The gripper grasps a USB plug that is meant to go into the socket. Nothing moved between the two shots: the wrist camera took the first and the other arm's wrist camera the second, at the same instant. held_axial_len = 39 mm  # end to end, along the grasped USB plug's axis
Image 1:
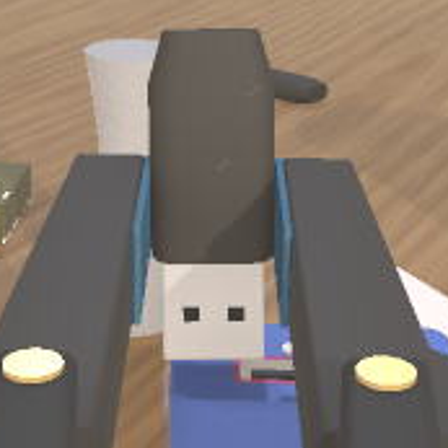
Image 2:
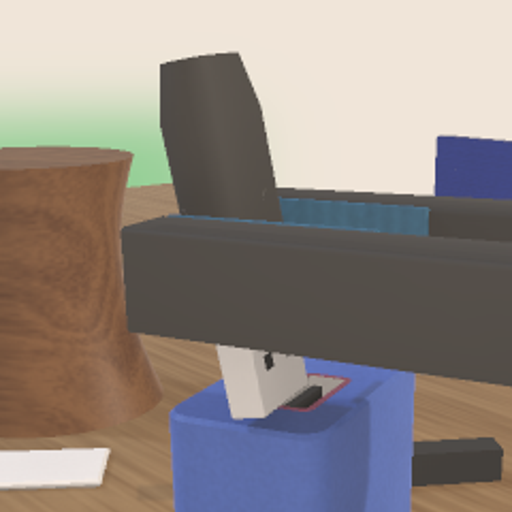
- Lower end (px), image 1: (214, 354)
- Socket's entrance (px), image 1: (292, 370)
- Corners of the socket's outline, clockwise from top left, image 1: (239, 359), (342, 361), (345, 381), (240, 379)
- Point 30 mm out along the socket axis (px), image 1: (303, 133)
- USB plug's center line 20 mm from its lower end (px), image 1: (212, 191)
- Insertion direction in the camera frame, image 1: [-0.02, 0.94, 0.34]
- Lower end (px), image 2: (271, 401)
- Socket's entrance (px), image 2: (308, 391)
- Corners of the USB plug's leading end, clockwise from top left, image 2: (231, 419), (277, 386), (309, 384), (265, 418)
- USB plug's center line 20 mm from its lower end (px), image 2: (236, 234)
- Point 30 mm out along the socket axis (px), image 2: (307, 147)
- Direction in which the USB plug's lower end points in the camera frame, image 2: [0.18, 0.93, 0.30]
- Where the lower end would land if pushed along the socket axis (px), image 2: (271, 414)
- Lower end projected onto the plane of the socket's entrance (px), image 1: (214, 366)
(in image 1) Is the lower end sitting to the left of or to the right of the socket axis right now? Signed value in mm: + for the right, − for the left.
-9.4
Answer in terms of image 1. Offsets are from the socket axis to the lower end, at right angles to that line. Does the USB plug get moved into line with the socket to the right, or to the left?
right
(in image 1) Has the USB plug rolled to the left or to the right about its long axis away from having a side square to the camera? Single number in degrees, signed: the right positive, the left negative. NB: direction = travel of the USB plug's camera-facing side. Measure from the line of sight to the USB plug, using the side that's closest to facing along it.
-1
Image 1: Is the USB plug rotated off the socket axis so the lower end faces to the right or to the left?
Right
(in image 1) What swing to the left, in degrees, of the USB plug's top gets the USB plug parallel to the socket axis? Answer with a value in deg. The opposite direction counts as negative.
-2
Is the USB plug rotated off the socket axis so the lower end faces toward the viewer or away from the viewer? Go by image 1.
Toward
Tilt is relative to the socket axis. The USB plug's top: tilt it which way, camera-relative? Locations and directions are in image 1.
Toward the camera.
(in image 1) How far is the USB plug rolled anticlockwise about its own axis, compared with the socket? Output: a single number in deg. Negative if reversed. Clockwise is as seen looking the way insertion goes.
0
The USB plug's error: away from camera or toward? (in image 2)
Toward the camera.
